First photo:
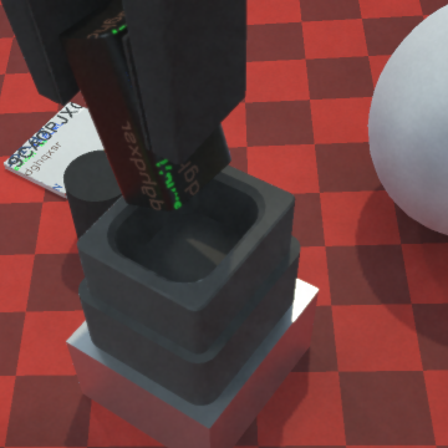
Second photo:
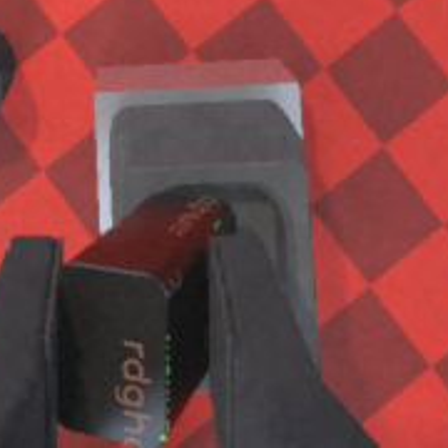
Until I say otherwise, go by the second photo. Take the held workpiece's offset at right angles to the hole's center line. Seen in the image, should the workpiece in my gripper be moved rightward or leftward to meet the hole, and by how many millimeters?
Rightward, 3.9 mm
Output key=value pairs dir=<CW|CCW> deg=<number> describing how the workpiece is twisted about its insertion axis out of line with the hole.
dir=CW deg=3
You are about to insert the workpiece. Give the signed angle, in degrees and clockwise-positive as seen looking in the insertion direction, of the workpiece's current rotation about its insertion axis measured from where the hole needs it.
+3°
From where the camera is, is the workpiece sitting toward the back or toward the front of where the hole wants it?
front
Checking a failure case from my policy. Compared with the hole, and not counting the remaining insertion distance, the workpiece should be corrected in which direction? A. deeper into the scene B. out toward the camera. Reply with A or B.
A
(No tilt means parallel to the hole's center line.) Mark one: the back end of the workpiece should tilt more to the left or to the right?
right
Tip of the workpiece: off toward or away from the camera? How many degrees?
Away, 8°
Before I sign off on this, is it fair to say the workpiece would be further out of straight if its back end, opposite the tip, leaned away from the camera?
No
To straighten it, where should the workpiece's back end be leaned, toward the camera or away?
It should be leaned away from the camera.
